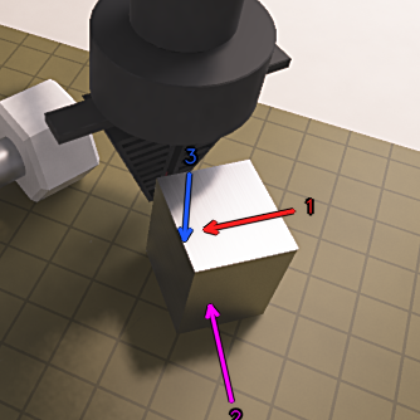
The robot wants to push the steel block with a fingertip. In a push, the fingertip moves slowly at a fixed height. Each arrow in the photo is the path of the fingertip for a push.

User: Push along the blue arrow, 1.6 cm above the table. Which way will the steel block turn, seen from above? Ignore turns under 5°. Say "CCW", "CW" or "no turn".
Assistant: CCW

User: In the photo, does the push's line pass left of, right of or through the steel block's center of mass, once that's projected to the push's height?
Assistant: Left of it

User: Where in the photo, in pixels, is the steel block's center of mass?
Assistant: (212, 249)
